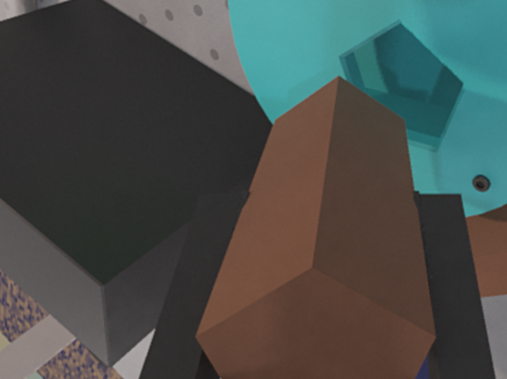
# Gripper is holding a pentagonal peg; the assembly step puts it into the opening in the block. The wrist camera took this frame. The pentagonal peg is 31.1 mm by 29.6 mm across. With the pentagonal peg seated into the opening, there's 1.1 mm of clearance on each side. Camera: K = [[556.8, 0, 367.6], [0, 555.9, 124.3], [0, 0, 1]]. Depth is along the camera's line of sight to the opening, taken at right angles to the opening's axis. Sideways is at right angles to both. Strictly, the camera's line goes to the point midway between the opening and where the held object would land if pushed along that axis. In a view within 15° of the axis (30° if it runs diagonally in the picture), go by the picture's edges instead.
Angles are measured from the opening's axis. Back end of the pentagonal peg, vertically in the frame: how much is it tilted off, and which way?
18°, down
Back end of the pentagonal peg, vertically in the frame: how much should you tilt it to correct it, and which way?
18°, up
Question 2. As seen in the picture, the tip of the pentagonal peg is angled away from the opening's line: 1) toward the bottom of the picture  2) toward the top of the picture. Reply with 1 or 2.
2
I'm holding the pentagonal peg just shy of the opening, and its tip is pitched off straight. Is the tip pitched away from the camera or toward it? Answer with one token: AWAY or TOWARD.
AWAY
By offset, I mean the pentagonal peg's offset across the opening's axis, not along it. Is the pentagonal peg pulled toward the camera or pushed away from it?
pushed
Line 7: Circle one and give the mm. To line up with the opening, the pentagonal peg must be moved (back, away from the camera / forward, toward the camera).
Forward, toward the camera, 10.5 mm
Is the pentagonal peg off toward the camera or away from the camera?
away from the camera
